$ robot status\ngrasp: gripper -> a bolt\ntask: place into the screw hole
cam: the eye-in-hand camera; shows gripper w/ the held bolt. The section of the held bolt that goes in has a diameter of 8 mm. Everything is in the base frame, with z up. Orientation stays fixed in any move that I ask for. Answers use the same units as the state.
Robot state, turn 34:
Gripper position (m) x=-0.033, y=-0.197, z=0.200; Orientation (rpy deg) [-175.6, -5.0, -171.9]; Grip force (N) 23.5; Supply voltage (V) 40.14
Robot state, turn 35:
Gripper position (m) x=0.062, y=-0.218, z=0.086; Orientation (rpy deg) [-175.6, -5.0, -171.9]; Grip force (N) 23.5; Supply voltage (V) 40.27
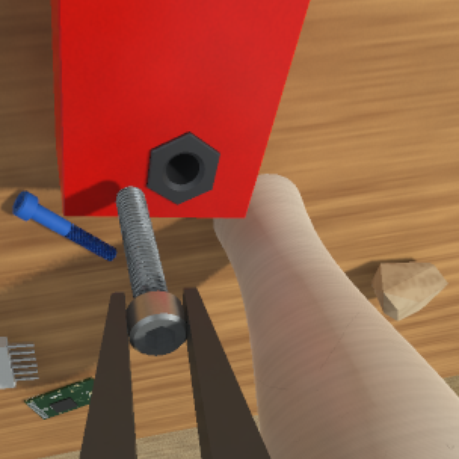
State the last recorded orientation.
[-175.6, -5.0, -171.9]

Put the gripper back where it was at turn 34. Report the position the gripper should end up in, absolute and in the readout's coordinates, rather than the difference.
x=-0.033, y=-0.197, z=0.200

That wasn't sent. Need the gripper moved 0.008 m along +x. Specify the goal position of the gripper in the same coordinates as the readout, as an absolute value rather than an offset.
x=0.070, y=-0.218, z=0.086

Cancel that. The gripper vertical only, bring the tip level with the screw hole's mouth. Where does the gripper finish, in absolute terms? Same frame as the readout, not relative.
x=0.062, y=-0.218, z=0.080
